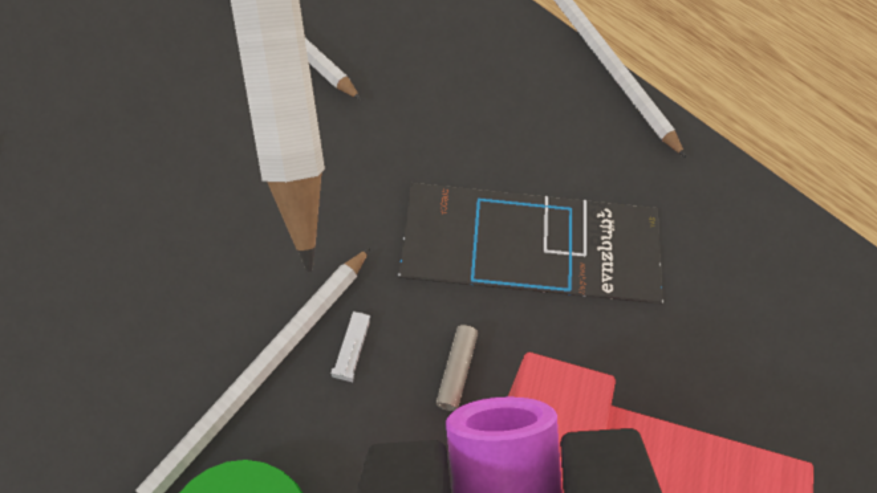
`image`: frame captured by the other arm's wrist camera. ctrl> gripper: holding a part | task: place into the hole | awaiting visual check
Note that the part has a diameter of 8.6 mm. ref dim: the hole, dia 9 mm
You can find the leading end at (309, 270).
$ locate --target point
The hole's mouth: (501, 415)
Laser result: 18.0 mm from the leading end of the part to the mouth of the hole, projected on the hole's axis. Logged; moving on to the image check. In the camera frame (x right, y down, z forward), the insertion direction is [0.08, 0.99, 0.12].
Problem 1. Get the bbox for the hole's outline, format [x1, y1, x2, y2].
[465, 402, 537, 429]
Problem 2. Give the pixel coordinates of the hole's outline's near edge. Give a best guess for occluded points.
(506, 428)
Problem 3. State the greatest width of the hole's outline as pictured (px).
72
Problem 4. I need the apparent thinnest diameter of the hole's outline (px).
26
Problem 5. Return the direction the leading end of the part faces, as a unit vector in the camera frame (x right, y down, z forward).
[0.10, 0.96, 0.27]
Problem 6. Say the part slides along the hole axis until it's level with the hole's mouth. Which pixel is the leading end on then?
(323, 395)
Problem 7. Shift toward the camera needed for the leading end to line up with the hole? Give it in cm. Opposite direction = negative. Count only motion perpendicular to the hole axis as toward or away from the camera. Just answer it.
1.57
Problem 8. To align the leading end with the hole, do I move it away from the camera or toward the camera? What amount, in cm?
1.57 cm toward
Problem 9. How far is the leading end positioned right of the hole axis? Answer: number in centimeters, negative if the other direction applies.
-2.31
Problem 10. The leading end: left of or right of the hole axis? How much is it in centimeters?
2.31 cm left
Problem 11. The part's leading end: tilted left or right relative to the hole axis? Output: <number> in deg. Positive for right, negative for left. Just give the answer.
2
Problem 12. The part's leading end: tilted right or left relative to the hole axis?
Right
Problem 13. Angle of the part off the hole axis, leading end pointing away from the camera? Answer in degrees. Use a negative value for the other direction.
9
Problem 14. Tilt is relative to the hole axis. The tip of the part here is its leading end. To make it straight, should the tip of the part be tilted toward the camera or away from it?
The tip should be tilted 9° toward the camera.
